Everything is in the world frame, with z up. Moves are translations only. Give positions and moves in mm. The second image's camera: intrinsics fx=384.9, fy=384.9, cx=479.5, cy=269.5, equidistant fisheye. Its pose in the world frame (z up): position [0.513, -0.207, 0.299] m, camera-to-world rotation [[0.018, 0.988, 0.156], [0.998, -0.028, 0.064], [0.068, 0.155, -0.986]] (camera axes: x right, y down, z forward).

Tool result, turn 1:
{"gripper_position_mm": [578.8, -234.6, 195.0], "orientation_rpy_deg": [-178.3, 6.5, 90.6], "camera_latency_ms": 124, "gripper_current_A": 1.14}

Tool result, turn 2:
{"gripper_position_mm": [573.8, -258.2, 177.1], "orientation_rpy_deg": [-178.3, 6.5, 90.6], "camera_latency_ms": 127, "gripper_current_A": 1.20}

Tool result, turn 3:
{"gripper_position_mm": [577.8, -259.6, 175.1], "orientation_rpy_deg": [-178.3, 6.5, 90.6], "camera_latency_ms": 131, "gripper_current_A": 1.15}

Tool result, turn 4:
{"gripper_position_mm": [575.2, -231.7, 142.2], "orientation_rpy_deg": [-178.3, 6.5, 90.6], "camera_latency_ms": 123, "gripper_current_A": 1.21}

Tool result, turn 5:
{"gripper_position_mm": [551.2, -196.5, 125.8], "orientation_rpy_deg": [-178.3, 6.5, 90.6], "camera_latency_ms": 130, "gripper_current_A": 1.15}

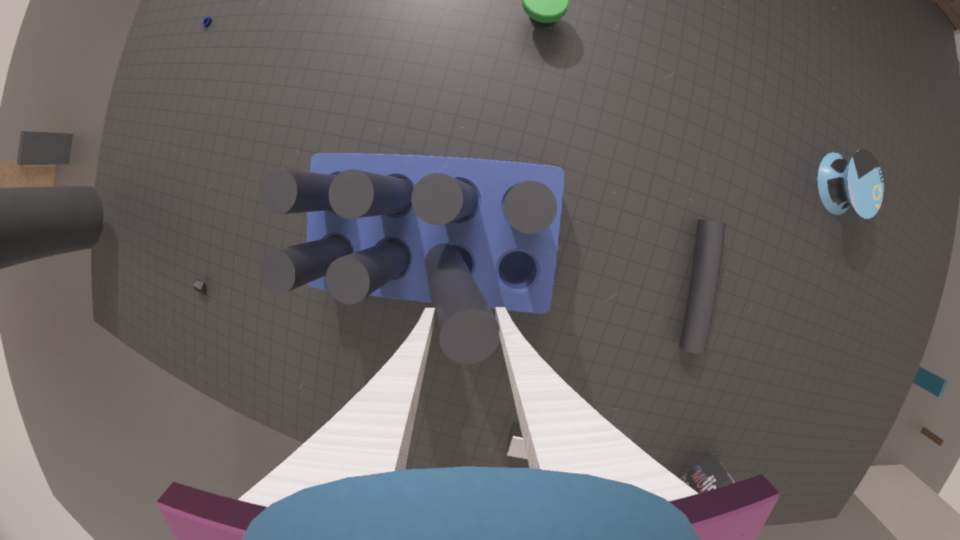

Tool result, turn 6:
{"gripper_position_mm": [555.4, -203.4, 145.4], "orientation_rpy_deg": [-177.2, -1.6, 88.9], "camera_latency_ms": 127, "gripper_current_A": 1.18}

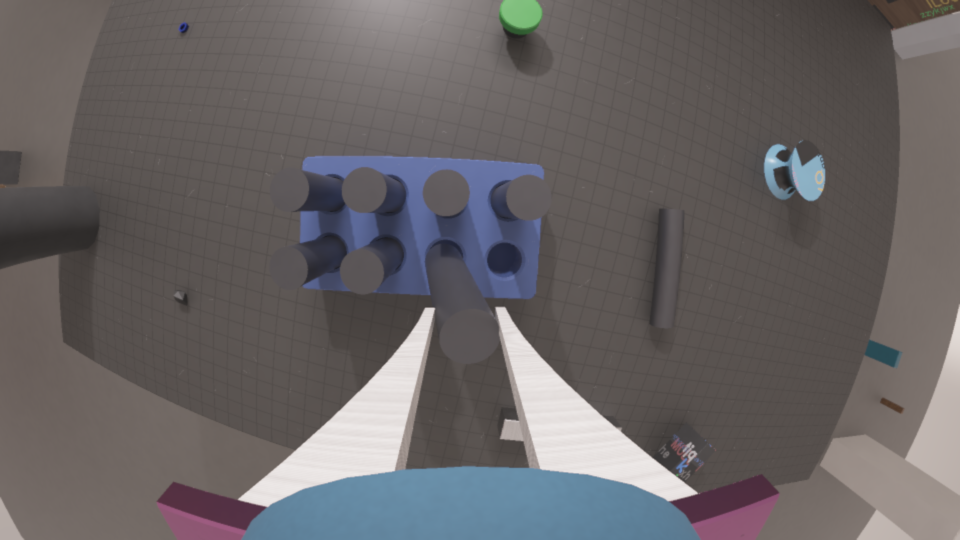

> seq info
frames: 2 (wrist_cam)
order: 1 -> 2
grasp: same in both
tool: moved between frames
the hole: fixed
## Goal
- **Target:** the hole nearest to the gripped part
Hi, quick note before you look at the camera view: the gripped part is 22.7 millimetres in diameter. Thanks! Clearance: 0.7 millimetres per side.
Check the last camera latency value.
127 ms
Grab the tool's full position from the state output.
[555.4, -203.4, 145.4]
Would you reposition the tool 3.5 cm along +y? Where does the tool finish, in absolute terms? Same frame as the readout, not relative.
[555.4, -168.4, 145.4]
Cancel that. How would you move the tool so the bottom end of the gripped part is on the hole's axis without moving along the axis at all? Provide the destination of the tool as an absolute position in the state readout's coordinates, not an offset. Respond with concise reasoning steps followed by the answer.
Now at [555.4, -203.4, 145.4]
Move by [0.6, 0.7, 0.0]
x: 555.4 + 0.6 = 556.0
y: -203.4 + 0.7 = -202.7
z: 145.4 + 0.0 = 145.4
Final answer: [556.0, -202.7, 145.4]
